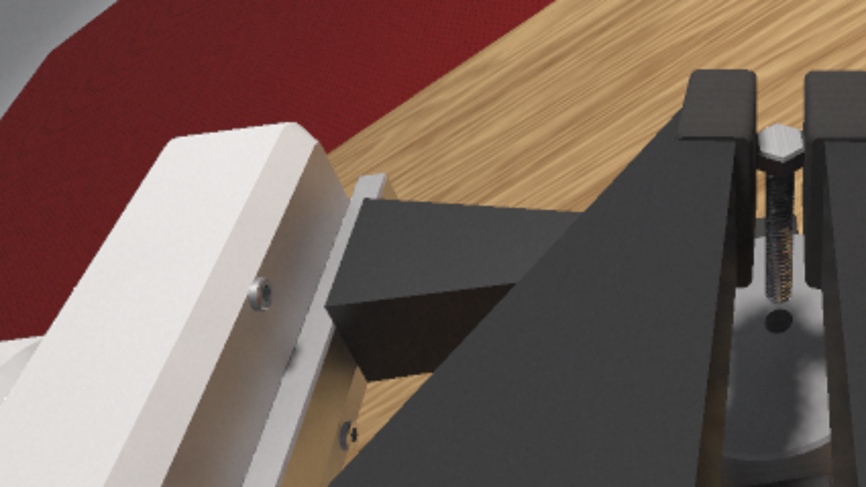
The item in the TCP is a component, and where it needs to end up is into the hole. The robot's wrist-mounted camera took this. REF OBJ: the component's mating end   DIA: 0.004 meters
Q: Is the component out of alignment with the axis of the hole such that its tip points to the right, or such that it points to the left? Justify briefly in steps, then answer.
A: Tip at (778, 293)
30 mm back along its center line: (780, 142)
If it were straight, that would be at (737, 145)
The difference has a component of 41.8 px to the right
At about 7.85 px/mm, that's 41.8 / 7.85 = 5.3 mm
Its tail end leans asin(5.3 / 30) = 10° that way, so its tip points to the left
Final answer: Left

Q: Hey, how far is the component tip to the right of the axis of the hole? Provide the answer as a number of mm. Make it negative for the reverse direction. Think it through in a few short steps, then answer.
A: Tip at (778, 293), hole at (778, 321)
Gap along the axis ≈ 6.5 mm
Pushed straight in, it lands at (786, 320)
Its miss has a component of 7.6 px to the right
Scale that way ≈ 6.75 px/mm
Offset = 7.6 / 6.75 = 1.1 mm
Final answer: 1.1

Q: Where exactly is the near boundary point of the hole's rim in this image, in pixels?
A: (781, 332)

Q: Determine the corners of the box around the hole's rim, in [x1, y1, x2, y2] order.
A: [764, 308, 792, 333]

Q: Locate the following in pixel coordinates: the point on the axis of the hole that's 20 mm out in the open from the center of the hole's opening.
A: (752, 232)

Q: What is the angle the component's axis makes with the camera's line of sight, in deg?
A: 37

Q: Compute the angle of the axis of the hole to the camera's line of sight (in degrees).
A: 37

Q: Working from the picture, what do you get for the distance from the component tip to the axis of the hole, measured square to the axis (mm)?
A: 1.2
